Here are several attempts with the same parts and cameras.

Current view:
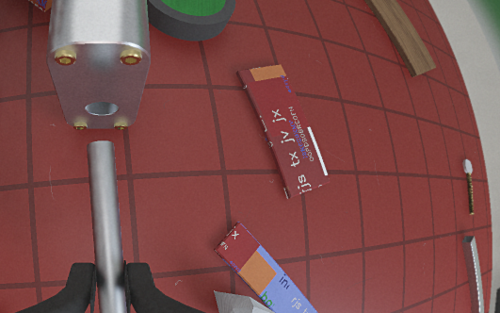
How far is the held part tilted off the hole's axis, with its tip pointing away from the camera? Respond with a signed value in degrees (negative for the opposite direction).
0
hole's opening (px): (102, 109)
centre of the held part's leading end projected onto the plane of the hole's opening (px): (100, 102)

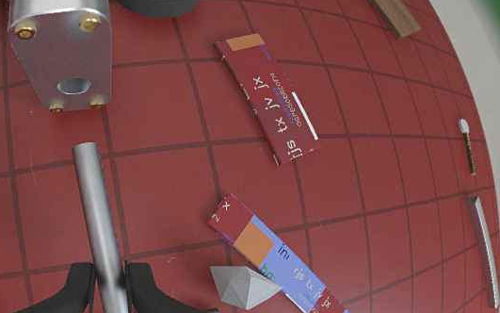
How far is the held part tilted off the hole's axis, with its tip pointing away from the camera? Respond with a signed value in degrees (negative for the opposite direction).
1
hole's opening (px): (74, 86)
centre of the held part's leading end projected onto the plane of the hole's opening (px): (80, 84)

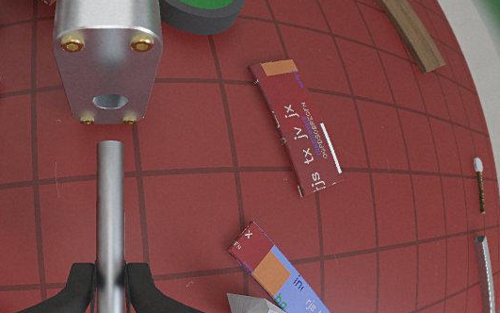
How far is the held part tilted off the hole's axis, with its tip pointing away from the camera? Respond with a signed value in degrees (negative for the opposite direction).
0
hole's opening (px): (110, 101)
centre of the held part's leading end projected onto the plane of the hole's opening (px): (110, 101)

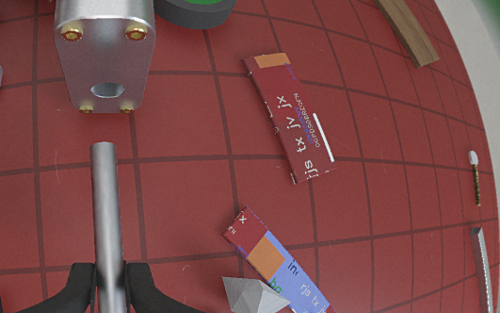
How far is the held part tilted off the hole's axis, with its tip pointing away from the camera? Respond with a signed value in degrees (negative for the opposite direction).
5
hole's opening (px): (107, 90)
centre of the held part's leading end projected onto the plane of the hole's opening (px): (103, 90)

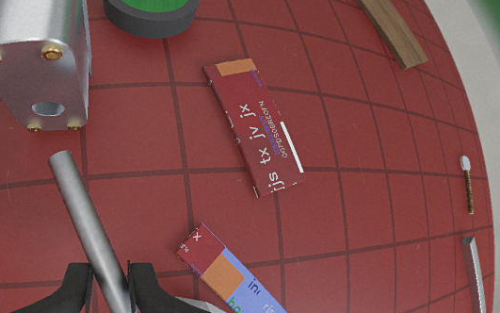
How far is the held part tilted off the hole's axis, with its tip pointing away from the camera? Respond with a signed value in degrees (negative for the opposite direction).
10
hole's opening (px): (48, 109)
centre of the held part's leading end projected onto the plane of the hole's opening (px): (61, 109)

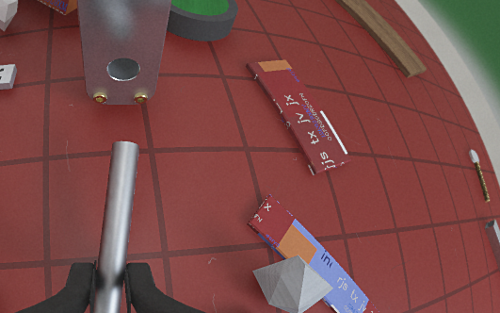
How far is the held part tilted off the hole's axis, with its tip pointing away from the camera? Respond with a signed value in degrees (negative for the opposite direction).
-14
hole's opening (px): (123, 69)
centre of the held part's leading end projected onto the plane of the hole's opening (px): (123, 78)

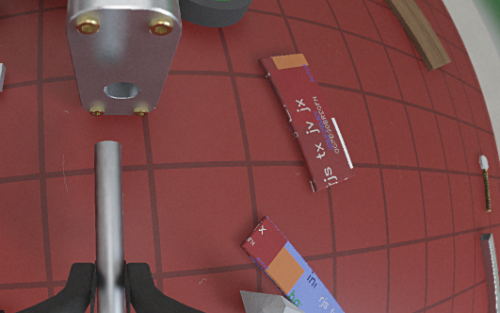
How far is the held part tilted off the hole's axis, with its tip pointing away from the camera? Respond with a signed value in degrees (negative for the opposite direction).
1
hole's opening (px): (122, 90)
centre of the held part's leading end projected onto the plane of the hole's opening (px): (107, 98)

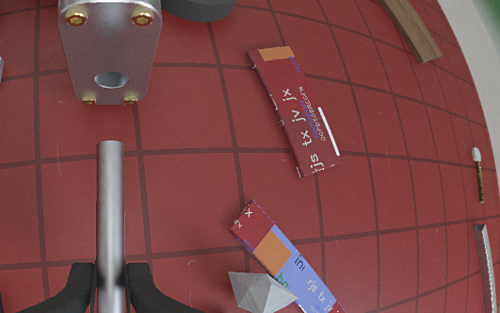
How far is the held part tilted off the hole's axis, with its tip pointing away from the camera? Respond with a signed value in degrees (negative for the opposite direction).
0
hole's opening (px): (111, 80)
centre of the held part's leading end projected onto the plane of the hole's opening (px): (110, 79)
